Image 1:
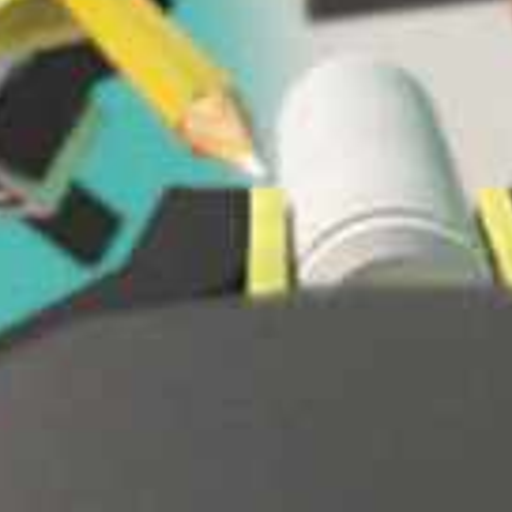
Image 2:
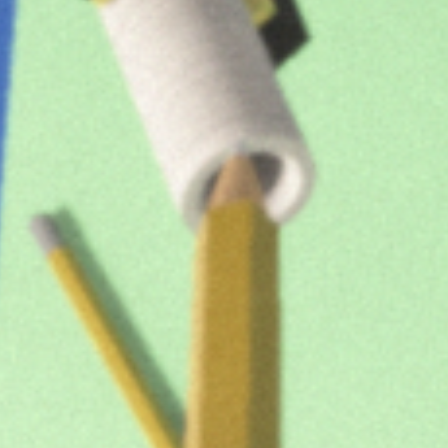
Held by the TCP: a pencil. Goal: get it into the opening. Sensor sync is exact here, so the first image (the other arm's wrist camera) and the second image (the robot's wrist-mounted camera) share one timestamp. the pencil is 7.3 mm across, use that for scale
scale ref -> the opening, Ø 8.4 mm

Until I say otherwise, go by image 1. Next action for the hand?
Swing the pencil's tail end 19 degrees to the right and 8 degrees further from the camera, pivoting on its leading end. Shift the pencil 8.0 mm to the right and 3.7 mm nearer to the camera. Then slide it straight in.
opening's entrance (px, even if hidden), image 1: [359, 135]
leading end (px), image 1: [266, 179]
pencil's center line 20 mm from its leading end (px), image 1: [191, 97]
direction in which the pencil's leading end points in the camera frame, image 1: [0.36, 0.43, -0.83]
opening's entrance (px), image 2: [249, 192]
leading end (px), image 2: [239, 143]
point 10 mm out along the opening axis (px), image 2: [282, 271]
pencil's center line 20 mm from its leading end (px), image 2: [236, 285]
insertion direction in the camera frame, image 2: [-0.26, -0.83, 0.49]
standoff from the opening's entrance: 2.2 mm
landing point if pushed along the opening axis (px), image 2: [232, 126]
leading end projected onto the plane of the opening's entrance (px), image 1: [266, 187]
